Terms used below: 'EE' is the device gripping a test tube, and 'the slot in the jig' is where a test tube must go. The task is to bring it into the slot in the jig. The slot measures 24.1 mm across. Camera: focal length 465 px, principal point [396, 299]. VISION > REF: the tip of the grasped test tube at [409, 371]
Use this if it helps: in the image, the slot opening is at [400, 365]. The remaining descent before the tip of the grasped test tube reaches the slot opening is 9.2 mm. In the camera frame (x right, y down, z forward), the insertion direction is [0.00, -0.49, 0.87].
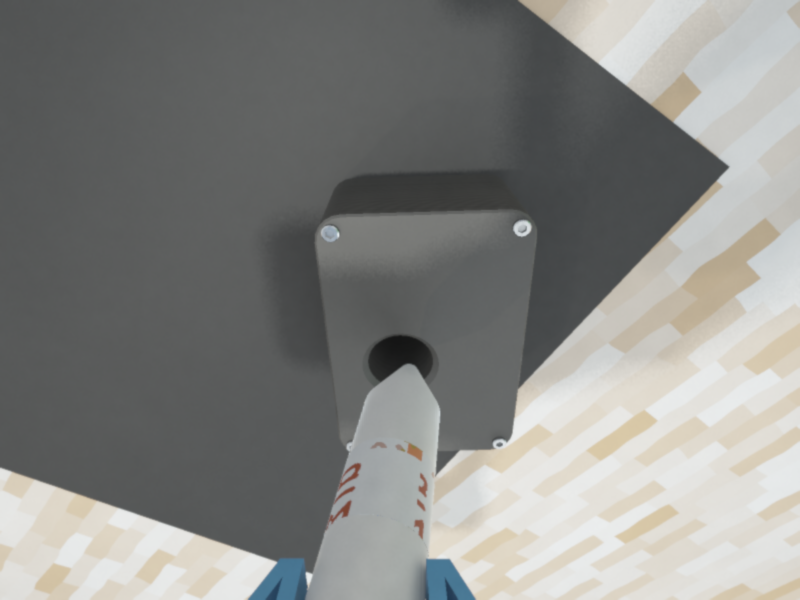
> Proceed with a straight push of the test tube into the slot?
Not yet. Tilt the test tube's tail end 8 deg to the right and 2 deg away from the viewer, pivoting on its leading end. Shift the test tube 3.1 mm to the left and 4.6 mm away from the viewer. Then guide it straight in.
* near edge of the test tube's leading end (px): [409, 364]
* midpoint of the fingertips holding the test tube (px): [365, 572]
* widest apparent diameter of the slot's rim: 65 px
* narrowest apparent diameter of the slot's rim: 52 px
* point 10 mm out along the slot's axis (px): [400, 383]
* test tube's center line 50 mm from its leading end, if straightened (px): [413, 495]
